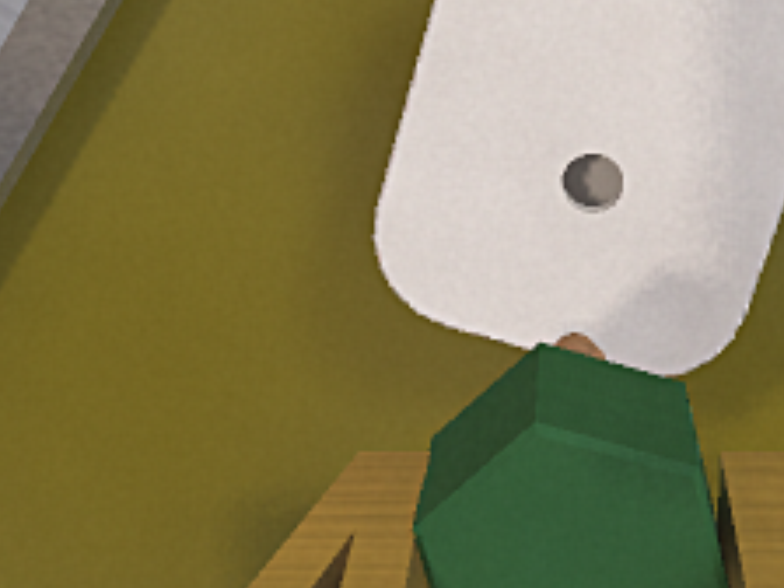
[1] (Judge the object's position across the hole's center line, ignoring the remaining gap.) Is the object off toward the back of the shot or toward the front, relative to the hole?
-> Toward the back

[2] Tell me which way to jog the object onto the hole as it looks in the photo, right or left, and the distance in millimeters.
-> Right, 1.9 millimeters

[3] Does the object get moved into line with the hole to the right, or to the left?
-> right

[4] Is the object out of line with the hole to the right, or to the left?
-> left
